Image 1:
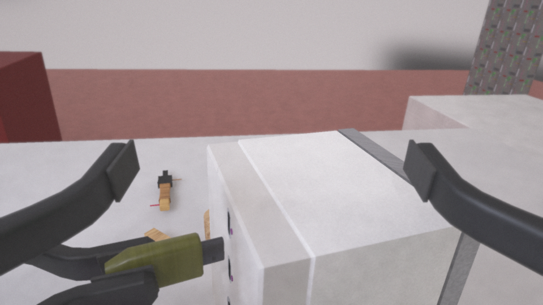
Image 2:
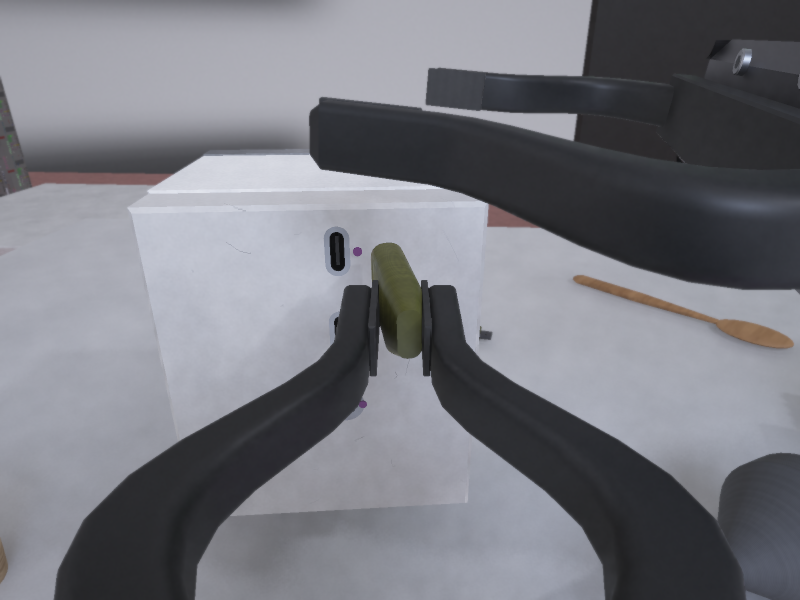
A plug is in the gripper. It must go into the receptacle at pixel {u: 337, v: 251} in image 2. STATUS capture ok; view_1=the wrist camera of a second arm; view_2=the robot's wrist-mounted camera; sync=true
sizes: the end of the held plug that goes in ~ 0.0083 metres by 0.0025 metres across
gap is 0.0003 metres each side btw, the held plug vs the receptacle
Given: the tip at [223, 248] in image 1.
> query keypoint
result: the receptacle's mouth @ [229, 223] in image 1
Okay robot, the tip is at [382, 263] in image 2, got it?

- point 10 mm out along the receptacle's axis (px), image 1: [198, 228]
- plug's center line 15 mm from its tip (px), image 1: [172, 261]
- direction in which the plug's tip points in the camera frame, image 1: [0.91, -0.14, 0.39]
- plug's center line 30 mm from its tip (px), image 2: [407, 329]
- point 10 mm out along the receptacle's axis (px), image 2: [335, 268]
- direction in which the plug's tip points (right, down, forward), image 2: [-0.16, -0.41, 0.90]
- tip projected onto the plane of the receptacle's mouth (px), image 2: [382, 257]
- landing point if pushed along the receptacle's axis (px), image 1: [236, 245]
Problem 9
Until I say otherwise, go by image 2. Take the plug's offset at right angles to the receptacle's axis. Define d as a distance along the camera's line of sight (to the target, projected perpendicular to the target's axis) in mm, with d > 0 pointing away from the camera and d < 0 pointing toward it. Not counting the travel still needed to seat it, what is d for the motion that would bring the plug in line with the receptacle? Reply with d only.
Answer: -1.3
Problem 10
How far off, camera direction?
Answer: 1.3 mm too far from the camera.
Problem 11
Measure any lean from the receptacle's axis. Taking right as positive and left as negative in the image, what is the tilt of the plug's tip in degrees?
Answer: -5°
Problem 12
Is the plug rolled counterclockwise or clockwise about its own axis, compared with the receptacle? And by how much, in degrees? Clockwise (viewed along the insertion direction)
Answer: counterclockwise, 2 deg
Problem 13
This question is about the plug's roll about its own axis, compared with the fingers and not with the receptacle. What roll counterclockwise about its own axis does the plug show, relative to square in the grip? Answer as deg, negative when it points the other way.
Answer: 2
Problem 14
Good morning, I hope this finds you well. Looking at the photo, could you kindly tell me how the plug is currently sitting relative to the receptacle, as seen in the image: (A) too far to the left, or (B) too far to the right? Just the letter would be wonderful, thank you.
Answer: B
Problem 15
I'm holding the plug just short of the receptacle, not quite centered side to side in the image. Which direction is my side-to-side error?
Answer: Rightward.
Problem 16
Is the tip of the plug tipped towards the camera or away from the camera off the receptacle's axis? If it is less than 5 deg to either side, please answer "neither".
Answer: neither
